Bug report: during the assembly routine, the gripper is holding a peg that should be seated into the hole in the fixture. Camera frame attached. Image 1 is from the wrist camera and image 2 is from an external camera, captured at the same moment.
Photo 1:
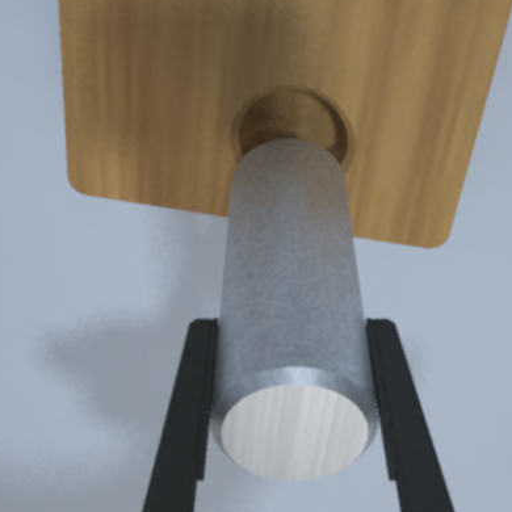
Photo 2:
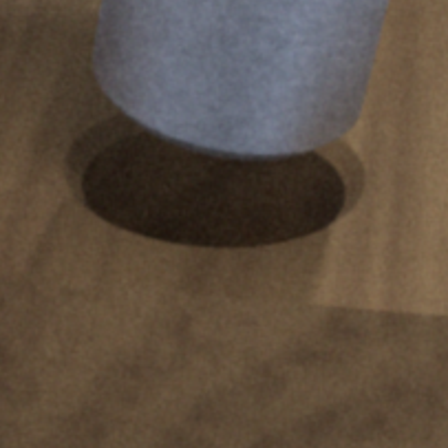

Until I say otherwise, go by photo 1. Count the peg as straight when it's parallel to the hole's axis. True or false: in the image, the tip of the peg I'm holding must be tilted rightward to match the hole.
True

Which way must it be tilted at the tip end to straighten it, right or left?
right

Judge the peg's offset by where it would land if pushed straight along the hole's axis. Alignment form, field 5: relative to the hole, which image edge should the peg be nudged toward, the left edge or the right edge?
Left edge

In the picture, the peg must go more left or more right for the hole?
More left

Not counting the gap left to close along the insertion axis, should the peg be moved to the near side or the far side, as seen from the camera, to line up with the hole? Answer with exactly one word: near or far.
near

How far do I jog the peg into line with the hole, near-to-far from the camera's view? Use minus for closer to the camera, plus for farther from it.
-5 mm

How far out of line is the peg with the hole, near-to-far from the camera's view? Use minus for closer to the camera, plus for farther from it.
+5 mm
